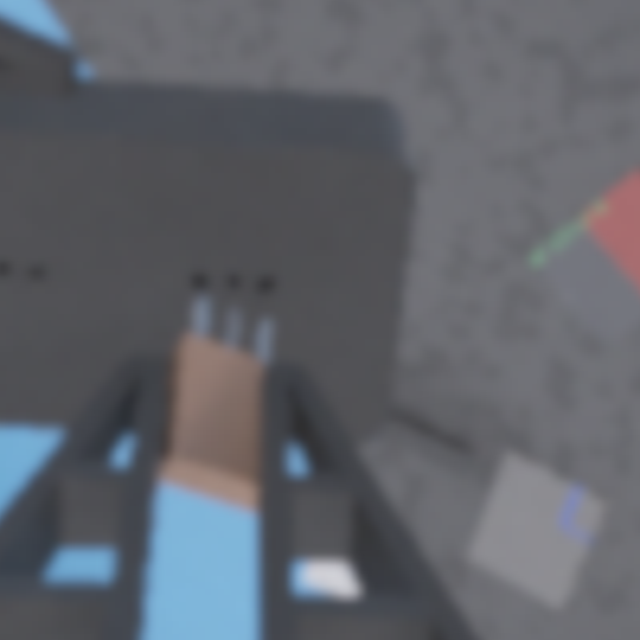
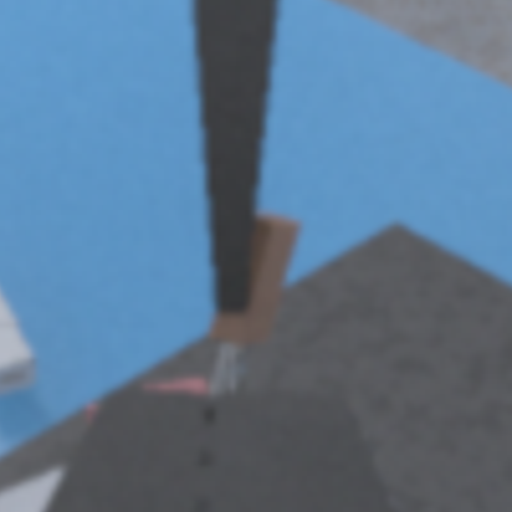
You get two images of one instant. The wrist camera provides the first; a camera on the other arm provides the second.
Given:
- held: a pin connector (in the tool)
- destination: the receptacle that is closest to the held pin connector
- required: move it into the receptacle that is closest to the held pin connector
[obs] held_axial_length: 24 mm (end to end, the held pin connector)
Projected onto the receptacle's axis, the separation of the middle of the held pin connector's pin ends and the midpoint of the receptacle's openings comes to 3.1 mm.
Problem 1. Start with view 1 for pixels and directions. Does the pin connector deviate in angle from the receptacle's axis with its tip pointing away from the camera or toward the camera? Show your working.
Tip at x=233, y=313
20 mm back along its center line: x=220, y=455
If it were straight, that would be at x=229, y=415
The difference has a component of 43.1 px away from the camera
At about 8.82 px/mm, that's 43.1 / 8.82 = 4.9 mm
Its rear end leans asin(4.9 / 20) = 14° that way, so its tip points toward the camera
=> toward

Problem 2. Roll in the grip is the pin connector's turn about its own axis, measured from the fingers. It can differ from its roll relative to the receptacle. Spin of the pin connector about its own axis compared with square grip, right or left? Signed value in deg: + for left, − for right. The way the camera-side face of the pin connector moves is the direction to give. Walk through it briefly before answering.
Across its tip, its midline runs from x=198, y=300 to x=268, y=326
Square in the fingers, that would run from x=195, y=310 to x=272, y=316
So it's rolled about 21° right
=> -21

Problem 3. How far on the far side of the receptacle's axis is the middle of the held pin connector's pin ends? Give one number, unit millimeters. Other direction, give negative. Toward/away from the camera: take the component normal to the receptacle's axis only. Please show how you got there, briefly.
View 1: tip at x=233, y=313, receptacle at x=233, y=283
View 2: tip at x=223, y=392, receptacle at x=208, y=414
Let g be the gap along the axis, d the offset away from view 1's camera, and s the offset to the right in view 1
s ≈ 0.2 mm
In view 1 it looks 3.1 mm out along the axis: 0.47 g + 0.88 d = 3.1
In view 2 it looks 3.1 mm out along the axis: 0.98 g + 0.2 s = 3.1
Solving: g = 3.1 mm, d = 1.9 mm
=> 1.9

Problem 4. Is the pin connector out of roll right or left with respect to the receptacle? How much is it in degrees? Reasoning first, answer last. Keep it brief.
Across its tip, its midline runs from x=198, y=300 to x=268, y=326
Matched to the receptacle, that would run from x=195, y=310 to x=272, y=316
So it's rolled about 21° right
=> right, 21 deg

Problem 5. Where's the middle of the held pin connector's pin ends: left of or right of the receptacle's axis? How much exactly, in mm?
right, 0.2 mm
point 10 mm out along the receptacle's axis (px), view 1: x=231, y=330
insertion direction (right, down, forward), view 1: [0.01, -0.49, 0.87]
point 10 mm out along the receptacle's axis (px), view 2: x=210, y=340
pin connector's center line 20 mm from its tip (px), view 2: x=264, y=247
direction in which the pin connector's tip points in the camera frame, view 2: [-0.27, 0.93, 0.25]
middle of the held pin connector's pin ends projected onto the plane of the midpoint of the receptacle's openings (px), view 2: x=222, y=414
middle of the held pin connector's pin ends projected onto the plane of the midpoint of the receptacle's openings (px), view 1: x=234, y=299
